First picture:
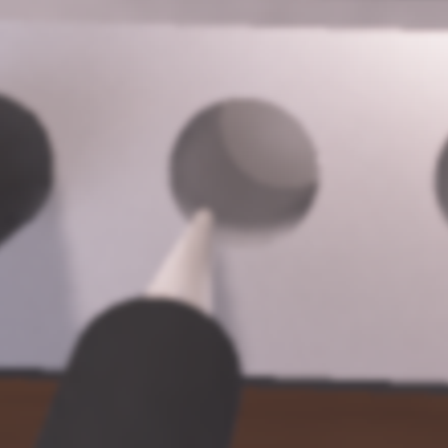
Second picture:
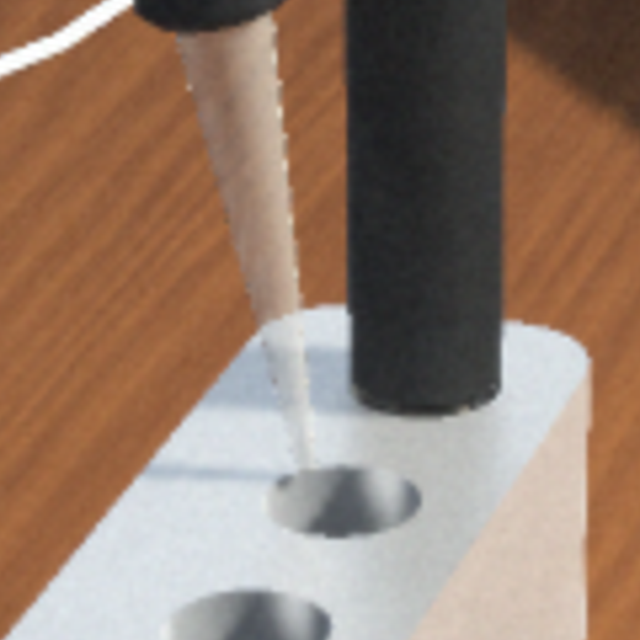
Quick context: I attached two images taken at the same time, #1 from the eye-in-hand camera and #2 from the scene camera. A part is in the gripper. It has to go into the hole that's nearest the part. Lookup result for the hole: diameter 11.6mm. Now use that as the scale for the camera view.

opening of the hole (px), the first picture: [243, 173]
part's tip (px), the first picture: [204, 219]
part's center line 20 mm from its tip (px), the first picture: [179, 302]
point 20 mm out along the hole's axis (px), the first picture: [212, 209]
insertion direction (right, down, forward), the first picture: [0.08, -0.11, 0.99]
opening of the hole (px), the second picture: [340, 500]
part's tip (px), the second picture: [307, 469]
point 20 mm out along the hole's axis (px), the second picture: [337, 237]
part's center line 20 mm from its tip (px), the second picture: [258, 209]
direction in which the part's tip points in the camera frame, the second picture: [0.20, 0.80, 0.56]
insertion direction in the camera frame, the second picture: [0.05, 0.80, 0.60]
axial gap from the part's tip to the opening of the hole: 0.7 mm
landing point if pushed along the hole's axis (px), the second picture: [307, 478]
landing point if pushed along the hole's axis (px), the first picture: [205, 217]
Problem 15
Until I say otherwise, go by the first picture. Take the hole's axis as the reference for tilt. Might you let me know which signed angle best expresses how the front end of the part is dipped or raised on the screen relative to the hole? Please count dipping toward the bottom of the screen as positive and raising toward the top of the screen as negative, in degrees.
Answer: -9°
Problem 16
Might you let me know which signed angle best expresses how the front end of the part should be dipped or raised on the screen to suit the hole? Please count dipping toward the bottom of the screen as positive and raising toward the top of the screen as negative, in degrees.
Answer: +9°
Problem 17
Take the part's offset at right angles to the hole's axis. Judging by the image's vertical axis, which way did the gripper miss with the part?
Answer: Down
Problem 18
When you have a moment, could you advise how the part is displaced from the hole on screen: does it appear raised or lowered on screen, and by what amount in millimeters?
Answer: Lowered, 3.5 mm
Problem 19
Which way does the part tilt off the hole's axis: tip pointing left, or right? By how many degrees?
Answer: 2 deg left
